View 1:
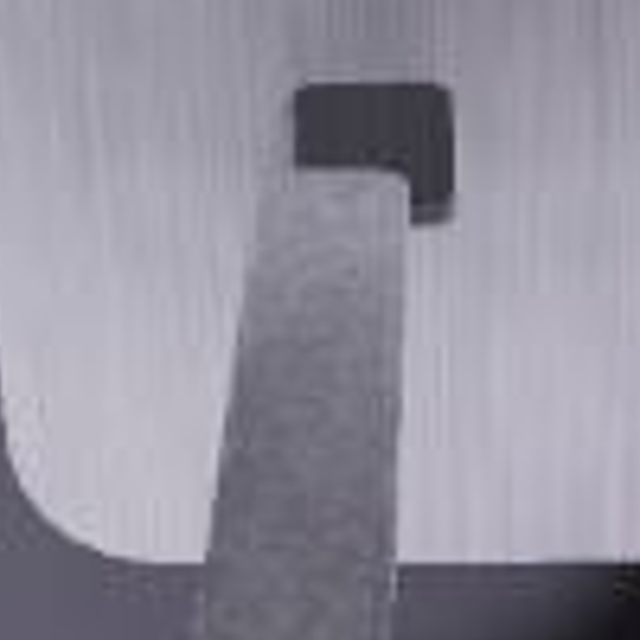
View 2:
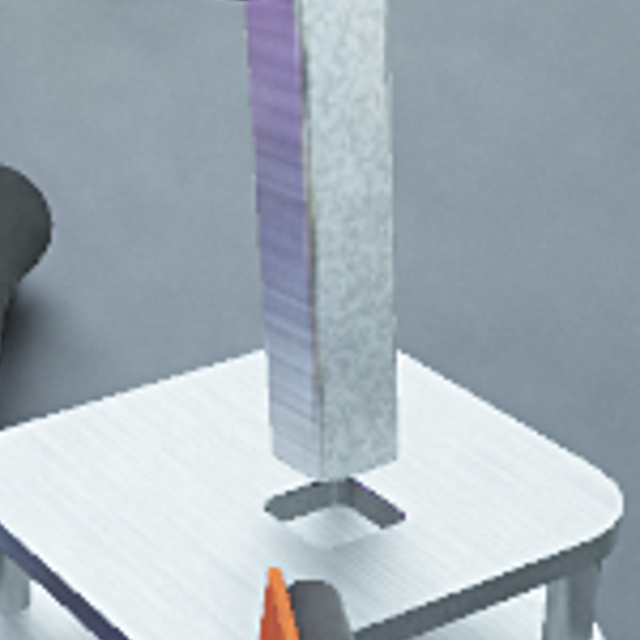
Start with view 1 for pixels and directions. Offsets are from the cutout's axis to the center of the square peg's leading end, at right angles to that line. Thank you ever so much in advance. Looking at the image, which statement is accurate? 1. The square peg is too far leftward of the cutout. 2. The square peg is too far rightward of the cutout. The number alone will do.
1
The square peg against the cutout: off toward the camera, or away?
away
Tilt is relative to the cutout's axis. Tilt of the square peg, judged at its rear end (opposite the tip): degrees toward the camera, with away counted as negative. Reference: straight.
-7°
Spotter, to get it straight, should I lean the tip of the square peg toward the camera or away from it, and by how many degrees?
Away from the camera, 7°
